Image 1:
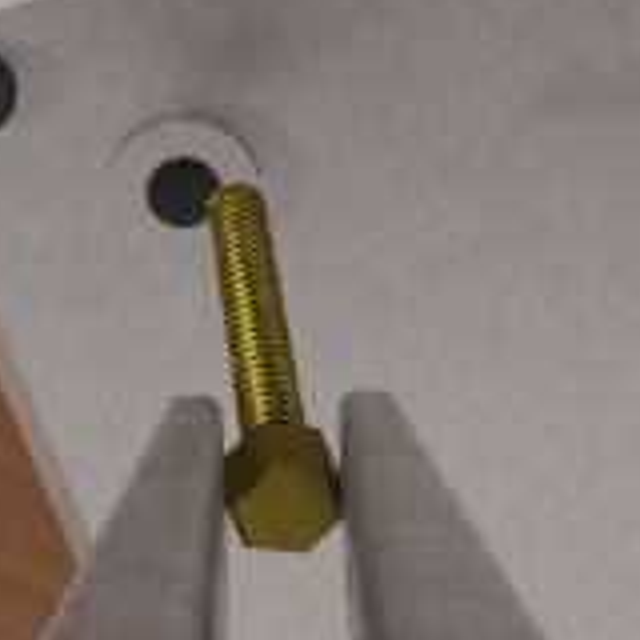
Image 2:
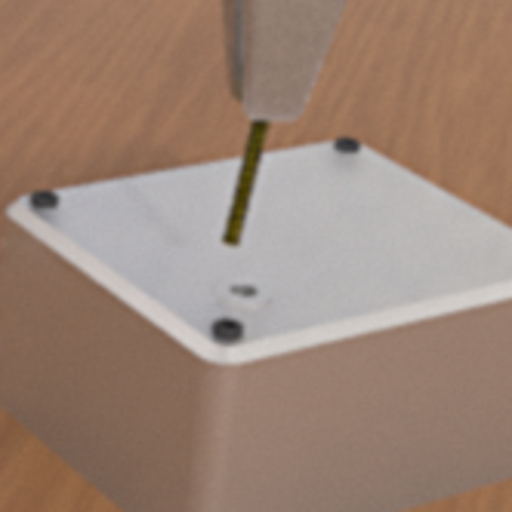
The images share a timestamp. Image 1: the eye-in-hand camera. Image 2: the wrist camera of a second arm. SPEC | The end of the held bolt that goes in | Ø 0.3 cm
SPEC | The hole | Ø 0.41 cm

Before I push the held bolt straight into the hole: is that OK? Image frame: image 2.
No. Tilt the held bolt's back end 8° left and 7° toward the camera, pivoting on its tip. Move the held bolt 0.3 cm right and 0.2 cm toward the camera. Then slide it straight in.
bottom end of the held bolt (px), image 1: (236, 205)
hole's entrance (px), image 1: (183, 192)
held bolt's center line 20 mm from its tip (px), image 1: (277, 454)
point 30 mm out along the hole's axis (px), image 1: (182, 471)
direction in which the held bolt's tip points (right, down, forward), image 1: [-0.06, -0.46, 0.89]
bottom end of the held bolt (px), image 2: (230, 243)
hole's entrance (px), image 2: (244, 290)
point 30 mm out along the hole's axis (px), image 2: (264, 99)
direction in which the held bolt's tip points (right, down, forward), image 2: [-0.24, 0.94, 0.25]
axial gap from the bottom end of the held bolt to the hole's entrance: 0.6 cm
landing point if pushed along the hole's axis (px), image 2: (226, 283)
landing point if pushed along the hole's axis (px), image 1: (234, 157)
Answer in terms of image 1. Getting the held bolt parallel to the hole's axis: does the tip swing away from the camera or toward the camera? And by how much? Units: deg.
away, 10°
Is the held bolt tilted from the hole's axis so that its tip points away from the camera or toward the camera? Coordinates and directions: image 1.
toward
